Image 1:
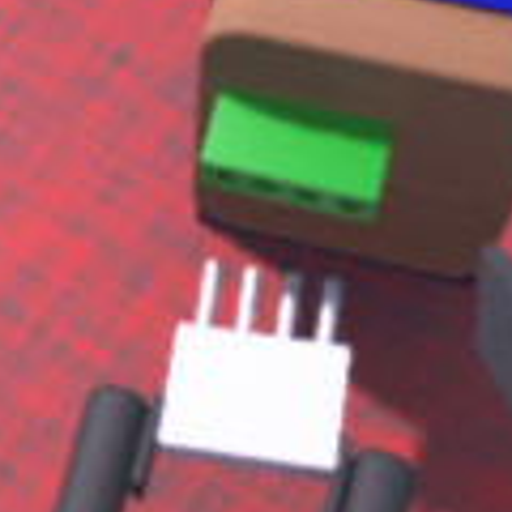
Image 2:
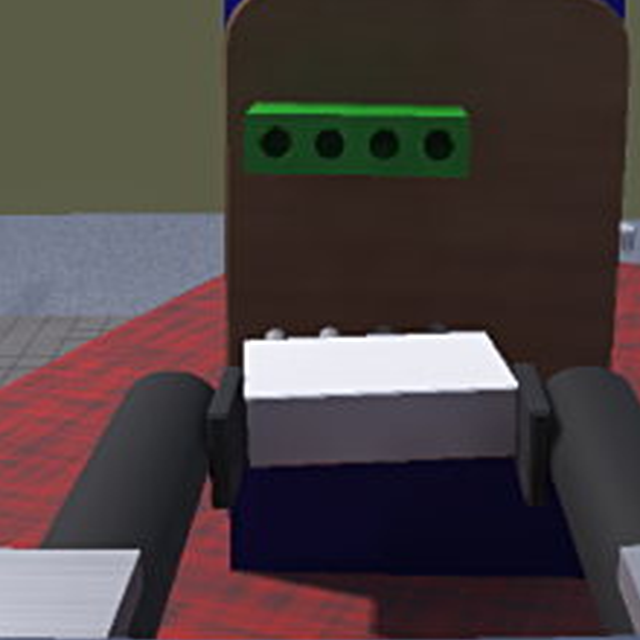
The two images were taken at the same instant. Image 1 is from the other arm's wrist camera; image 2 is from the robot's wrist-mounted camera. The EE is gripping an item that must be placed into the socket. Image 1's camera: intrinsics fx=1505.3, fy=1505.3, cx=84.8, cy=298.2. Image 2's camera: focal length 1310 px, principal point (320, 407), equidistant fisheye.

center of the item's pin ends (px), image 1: (273, 274)
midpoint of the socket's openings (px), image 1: (286, 192)
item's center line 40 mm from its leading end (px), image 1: (245, 461)
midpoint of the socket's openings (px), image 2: (356, 144)
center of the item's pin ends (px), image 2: (356, 337)
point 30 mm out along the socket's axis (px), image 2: (352, 174)
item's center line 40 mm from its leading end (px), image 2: (383, 427)
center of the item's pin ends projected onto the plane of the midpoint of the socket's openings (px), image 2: (356, 330)
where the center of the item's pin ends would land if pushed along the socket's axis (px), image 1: (277, 258)
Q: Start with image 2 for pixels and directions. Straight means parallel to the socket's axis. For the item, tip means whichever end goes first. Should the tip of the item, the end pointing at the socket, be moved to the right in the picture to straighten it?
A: Yes
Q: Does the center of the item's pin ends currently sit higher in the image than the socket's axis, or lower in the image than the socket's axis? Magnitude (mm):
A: lower, 28.3 mm
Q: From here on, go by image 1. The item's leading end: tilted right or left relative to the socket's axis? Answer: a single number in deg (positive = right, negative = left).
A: -6
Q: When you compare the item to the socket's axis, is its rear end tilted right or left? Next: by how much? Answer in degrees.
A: right, 6 degrees
